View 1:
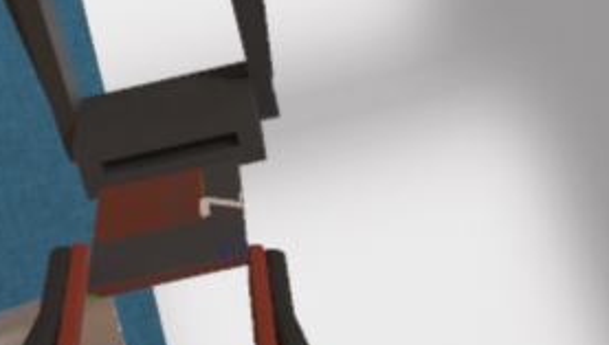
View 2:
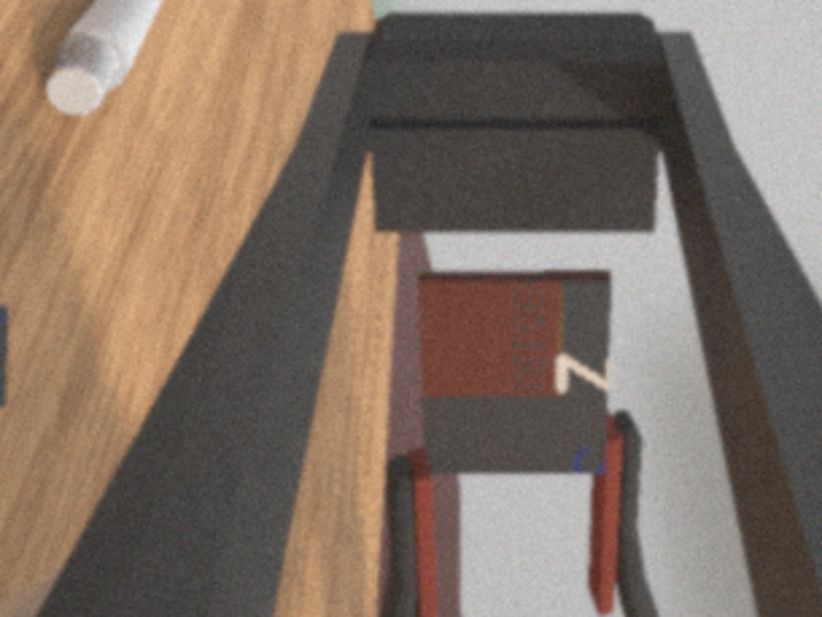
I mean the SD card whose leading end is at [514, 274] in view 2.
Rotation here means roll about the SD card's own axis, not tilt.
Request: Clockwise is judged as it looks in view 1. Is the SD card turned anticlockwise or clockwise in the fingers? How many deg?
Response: Anticlockwise, 15 degrees
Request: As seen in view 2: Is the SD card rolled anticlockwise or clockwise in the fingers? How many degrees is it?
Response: Clockwise, 15 degrees
